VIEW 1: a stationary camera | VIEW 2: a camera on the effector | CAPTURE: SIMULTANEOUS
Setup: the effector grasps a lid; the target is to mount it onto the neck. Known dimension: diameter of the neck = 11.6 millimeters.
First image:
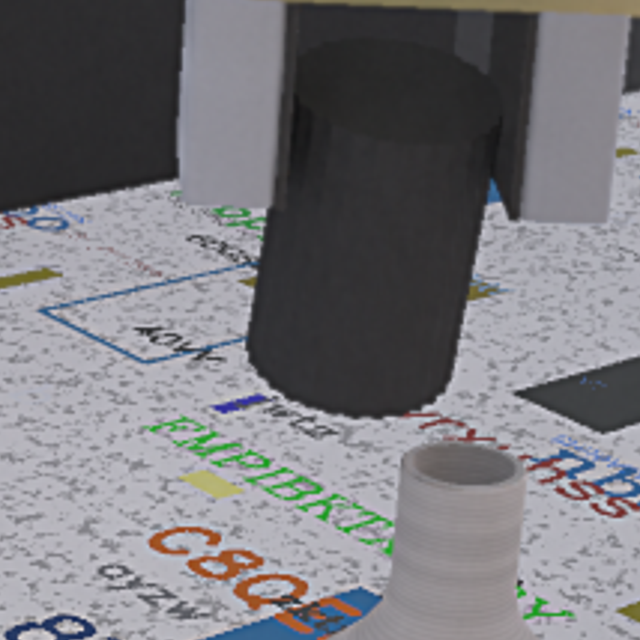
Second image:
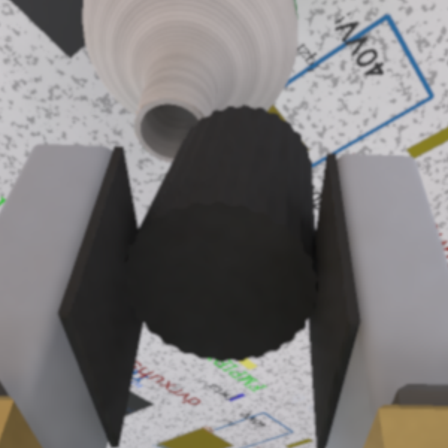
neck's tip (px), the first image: [464, 464]
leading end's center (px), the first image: [349, 358]
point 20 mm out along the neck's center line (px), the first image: [483, 257]
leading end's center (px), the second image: [244, 172]
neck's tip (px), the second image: [171, 132]
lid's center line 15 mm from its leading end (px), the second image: [233, 225]
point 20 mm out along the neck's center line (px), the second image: [152, 220]
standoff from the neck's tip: 10.0 mm
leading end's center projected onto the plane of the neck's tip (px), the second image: [246, 132]
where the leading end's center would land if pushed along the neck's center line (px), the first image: [340, 461]
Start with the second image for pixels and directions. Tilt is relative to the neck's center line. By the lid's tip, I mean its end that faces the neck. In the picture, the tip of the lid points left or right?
right
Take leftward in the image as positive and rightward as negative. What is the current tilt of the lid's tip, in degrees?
-5°
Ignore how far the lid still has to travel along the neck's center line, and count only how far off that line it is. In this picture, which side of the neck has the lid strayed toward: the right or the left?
It has strayed toward the right.
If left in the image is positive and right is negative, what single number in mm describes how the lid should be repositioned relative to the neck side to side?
+11.1 mm
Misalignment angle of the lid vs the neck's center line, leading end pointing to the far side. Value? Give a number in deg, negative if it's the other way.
13
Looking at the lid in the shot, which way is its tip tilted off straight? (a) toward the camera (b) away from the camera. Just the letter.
b
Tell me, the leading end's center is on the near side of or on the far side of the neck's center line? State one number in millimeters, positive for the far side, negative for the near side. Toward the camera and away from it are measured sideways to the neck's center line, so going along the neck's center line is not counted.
-2.2
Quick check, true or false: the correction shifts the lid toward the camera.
False
